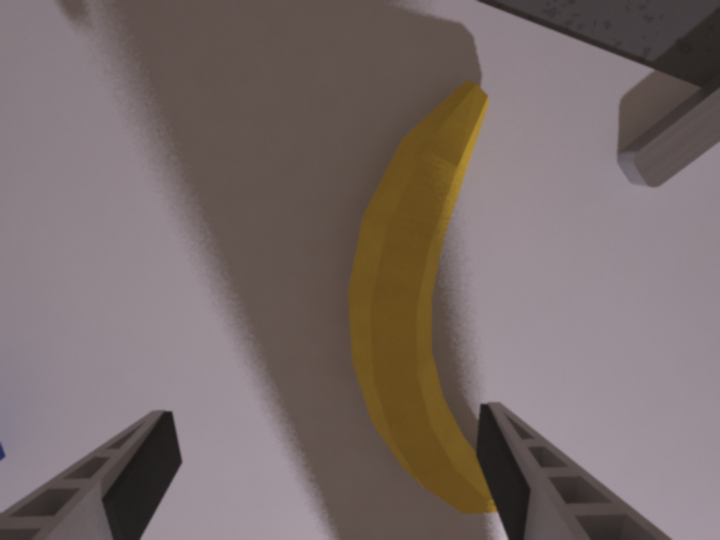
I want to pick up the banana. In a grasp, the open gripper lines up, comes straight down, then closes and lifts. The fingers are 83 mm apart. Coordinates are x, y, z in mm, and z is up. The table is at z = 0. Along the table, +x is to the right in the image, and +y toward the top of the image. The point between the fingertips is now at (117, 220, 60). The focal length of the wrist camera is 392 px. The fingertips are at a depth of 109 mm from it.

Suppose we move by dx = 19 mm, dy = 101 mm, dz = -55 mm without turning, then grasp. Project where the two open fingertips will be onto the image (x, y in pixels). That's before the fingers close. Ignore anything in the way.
(263, 69) and (512, 63)

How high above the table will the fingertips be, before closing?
5 mm

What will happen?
A finger catches its edge, and pushes it aside.

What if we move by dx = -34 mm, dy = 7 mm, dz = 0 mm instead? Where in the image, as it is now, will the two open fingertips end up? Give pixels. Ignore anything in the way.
(50, 415) and (355, 407)

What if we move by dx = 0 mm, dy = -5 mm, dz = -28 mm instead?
(215, 392) and (452, 387)

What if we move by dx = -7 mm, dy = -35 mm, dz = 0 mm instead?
(173, 530) and (445, 524)

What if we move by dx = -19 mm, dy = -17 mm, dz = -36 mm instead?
(175, 406) and (395, 401)

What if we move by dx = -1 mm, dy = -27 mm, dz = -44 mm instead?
(232, 413) and (437, 408)
